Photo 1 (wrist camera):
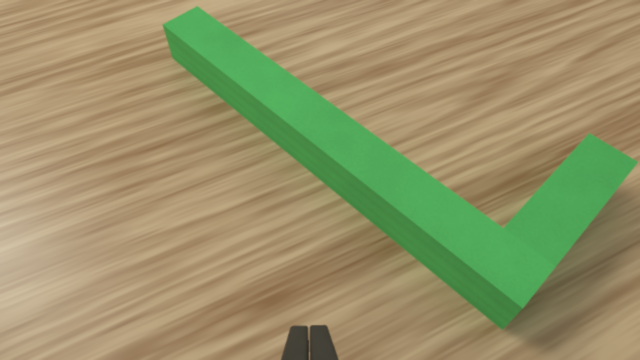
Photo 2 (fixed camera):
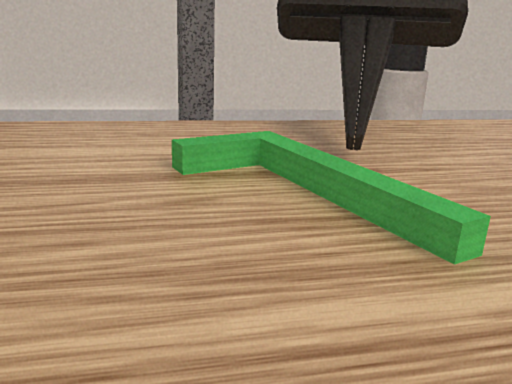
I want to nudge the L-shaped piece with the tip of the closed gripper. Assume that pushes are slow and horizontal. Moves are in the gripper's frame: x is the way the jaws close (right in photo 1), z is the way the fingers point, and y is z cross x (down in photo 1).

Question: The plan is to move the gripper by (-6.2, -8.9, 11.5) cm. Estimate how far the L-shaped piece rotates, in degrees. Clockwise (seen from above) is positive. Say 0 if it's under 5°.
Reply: 0
